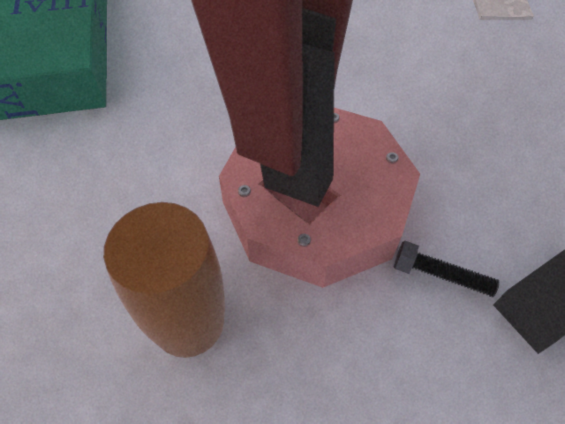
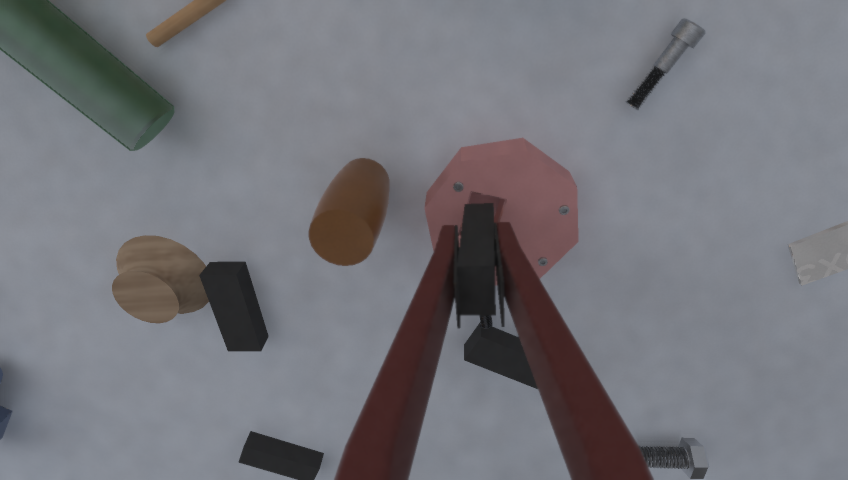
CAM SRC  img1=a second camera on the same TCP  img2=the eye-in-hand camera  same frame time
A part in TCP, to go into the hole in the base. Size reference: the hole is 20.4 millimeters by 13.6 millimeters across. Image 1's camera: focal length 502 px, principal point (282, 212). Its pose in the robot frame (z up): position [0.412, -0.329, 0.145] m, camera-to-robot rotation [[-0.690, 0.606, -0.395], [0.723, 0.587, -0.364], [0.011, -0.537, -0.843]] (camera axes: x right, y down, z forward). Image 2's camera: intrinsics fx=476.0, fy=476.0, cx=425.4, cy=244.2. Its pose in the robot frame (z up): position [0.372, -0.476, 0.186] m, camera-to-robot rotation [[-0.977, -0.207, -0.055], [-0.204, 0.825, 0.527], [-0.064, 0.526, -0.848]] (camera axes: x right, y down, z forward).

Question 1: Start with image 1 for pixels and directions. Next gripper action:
Tilt the part's back end 5 deg to the right, pivoting on its tip. Twist it 17 deg clockwise, as seen from its back end. Then guide it straight in.
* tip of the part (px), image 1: (298, 183)
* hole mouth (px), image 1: (299, 189)
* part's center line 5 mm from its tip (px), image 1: (298, 173)
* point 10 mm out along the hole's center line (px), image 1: (300, 170)
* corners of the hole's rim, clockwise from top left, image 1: (261, 184), (290, 159), (338, 195), (309, 222)
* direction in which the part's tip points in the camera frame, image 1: [0.08, 0.53, 0.85]
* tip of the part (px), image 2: (479, 224)
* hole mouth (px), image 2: (481, 218)
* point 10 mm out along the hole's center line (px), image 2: (482, 231)
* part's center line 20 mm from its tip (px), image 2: (478, 247)
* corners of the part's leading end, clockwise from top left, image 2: (464, 203), (493, 202), (494, 244), (467, 245)
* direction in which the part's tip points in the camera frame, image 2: [0.12, -0.46, 0.88]
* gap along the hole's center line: 4.6 mm
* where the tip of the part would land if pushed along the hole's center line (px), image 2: (479, 218)
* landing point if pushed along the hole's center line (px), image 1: (298, 191)
